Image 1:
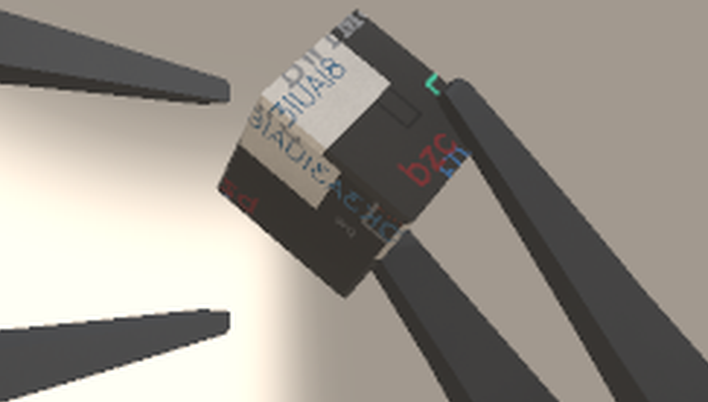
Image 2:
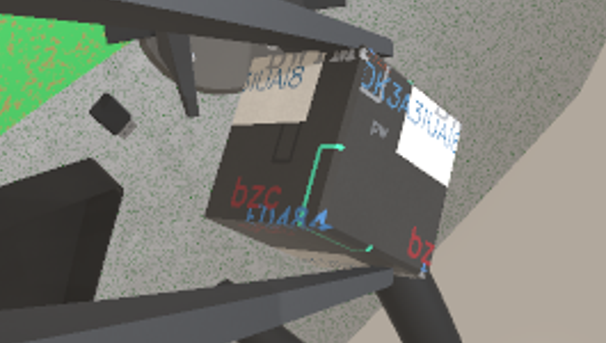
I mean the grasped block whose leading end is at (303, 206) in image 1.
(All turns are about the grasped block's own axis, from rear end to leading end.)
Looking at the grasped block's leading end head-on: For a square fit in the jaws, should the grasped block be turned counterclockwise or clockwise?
clockwise
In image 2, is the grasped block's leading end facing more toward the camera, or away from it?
away
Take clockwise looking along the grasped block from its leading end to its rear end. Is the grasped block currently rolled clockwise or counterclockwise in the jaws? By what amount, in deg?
22° counterclockwise
